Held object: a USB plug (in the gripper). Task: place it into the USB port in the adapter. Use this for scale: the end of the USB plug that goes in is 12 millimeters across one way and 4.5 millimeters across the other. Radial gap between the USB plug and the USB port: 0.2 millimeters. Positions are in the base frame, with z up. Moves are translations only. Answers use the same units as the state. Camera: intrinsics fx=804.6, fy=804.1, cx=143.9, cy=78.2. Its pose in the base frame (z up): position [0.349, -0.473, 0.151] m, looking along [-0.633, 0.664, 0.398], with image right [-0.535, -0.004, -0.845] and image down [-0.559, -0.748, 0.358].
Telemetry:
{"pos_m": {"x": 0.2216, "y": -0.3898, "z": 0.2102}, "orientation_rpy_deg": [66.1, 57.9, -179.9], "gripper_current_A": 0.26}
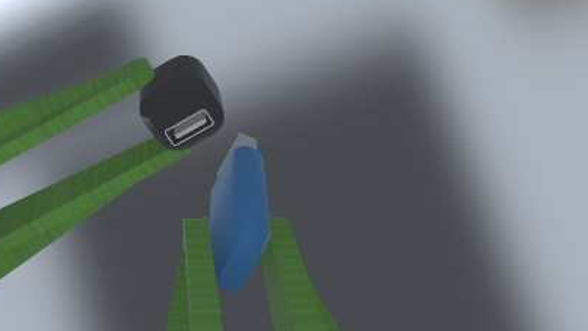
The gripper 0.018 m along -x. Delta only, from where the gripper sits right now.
{"x": -0.0180, "y": 0.0000, "z": 0.0000}
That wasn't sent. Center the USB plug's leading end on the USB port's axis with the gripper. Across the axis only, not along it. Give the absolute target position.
{"x": 0.2213, "y": -0.3927, "z": 0.2218}
